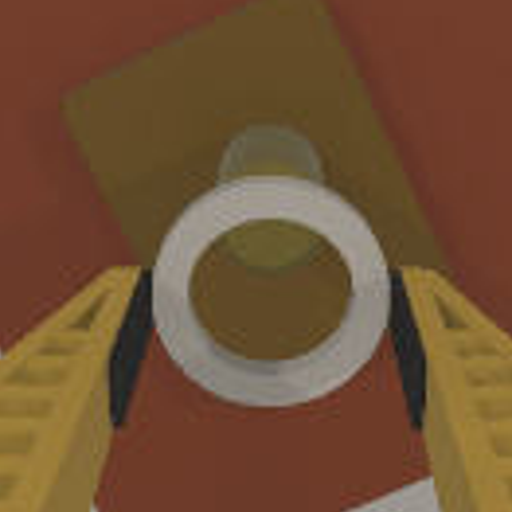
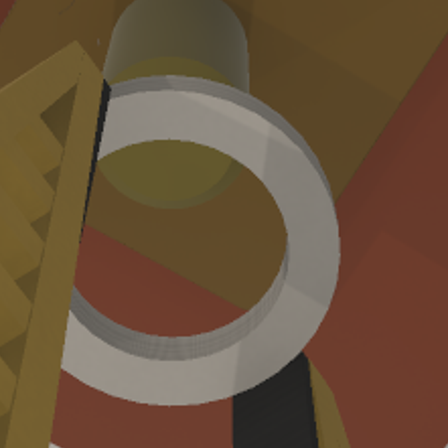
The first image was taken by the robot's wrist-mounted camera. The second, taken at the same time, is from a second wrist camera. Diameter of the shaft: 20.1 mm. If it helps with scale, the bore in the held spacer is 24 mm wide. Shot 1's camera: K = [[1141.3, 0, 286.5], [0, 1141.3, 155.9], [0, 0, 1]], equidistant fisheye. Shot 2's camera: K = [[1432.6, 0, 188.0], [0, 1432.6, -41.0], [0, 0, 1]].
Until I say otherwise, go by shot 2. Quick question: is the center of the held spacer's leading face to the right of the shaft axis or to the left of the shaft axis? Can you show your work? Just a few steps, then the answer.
Leading end at [171, 231], shaft at [169, 139]
Gap along the axis ≈ 28.1 mm
Pushed straight on, it lands at [179, 132]
Its miss has a component of 9.0 px to the right
Scale that way ≈ 8.18 px/mm
Offset = 9.0 / 8.18 = 1.1 mm
Final answer: Right
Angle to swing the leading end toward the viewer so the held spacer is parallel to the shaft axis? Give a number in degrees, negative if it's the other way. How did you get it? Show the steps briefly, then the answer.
If it were straight, the held spacer would be seen about 25° from end-on
It's seen about 24° from end-on
Its rear end leans 25 - 24 = 1° toward the viewer, so its leading end points away from the viewer
Final answer: 1
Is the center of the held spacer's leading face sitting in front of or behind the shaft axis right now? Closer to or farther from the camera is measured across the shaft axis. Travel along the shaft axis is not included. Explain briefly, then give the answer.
Shot 2: leading end at [171, 231], shaft at [169, 139]
Shot 1: leading end at [270, 287], shaft at [269, 222]
Let g be the gap along the axis, d the offset away from shot 2's camera, and s the offset to the right in shot 2
s ≈ 1.1 mm
In shot 2 it looks 9.3 mm out along the axis: 0.37 g + 0.93 d - 0.01 s = 9.3
In shot 1 it looks 9.4 mm out along the axis: 0.28 g - 0.6 d + 0.75 s = 9.4
Solving: g = 28.1 mm, d = -1.2 mm
Final answer: In front
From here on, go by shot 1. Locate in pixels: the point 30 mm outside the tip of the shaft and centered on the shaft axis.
[269, 281]
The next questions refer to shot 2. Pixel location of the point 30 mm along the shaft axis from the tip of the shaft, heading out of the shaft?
[159, 248]
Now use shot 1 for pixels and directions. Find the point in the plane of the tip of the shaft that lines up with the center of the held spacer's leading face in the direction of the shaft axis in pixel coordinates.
[270, 231]
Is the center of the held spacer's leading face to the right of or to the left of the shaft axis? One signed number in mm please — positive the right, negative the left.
0.1
